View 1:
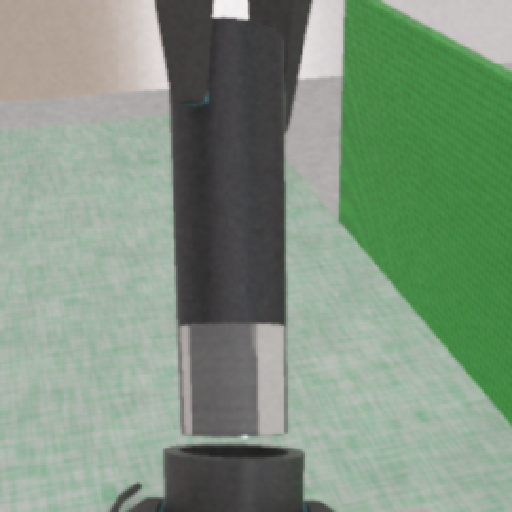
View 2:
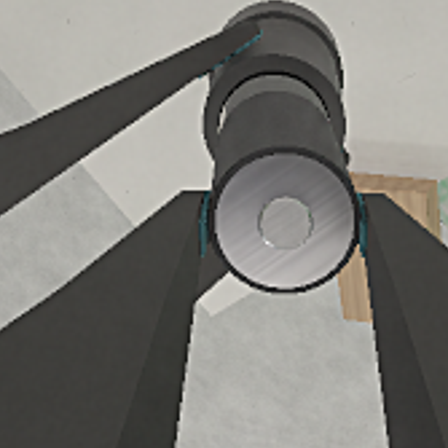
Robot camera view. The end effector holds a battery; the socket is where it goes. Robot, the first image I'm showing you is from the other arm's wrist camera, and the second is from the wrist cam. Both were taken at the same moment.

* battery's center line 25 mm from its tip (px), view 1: [231, 302]
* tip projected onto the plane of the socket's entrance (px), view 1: [234, 450]
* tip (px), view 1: [235, 435]
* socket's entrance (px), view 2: [274, 126]
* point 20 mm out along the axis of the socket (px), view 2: [273, 152]
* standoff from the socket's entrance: 3 mm
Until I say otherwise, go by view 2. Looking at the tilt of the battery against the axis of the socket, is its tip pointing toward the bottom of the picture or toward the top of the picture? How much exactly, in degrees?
4° down
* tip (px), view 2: [274, 129]
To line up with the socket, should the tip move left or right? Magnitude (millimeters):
0 mm
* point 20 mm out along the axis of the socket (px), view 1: [236, 345]
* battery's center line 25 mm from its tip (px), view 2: [277, 155]
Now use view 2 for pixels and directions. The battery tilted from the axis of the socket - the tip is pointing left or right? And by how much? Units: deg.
2° left
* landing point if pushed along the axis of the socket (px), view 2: [274, 125]
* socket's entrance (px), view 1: [234, 450]
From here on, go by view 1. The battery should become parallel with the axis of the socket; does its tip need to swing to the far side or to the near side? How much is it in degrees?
4° to the far side
